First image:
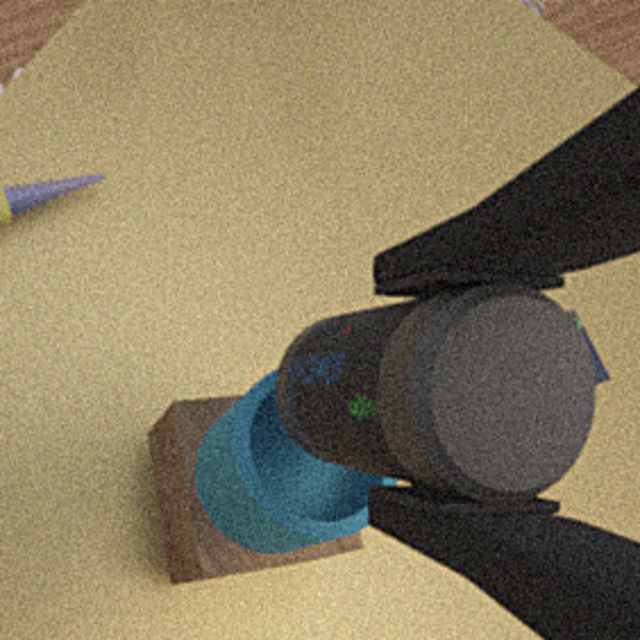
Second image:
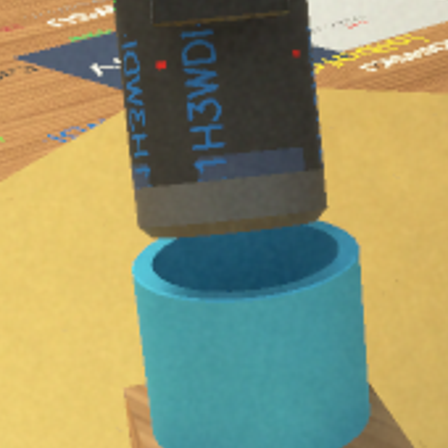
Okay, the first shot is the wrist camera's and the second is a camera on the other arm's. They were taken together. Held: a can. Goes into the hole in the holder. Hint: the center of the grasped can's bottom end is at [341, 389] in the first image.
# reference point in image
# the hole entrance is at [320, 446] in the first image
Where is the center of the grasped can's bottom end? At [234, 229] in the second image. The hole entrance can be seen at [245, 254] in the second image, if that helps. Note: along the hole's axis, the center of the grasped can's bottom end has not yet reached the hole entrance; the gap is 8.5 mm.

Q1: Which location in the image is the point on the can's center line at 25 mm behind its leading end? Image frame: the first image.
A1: [403, 391]
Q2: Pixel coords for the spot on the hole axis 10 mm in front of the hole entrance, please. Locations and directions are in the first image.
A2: [340, 435]
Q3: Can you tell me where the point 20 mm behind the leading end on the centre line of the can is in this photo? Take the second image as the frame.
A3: [221, 104]
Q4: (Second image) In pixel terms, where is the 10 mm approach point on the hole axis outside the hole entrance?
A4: [239, 198]
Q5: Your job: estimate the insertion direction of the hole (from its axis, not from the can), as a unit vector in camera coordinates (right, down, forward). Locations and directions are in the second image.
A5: [0.09, 0.91, 0.40]
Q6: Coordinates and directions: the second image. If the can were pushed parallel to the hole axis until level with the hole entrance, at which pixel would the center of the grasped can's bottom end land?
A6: [238, 278]
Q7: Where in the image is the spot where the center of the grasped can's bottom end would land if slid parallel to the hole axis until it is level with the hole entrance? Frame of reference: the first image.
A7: [324, 401]
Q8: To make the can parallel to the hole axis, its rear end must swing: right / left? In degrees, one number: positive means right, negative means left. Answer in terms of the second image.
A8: 0
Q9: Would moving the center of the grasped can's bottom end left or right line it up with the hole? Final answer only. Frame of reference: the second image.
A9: right
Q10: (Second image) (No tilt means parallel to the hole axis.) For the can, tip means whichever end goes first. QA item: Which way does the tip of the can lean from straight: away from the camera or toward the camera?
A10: The tip leans 18° toward the camera.
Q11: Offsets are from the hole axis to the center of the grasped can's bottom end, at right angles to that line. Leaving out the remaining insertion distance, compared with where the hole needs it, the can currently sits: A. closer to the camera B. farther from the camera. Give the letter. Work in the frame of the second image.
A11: A
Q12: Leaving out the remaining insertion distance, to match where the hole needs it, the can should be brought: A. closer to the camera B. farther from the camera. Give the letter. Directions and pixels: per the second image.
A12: B
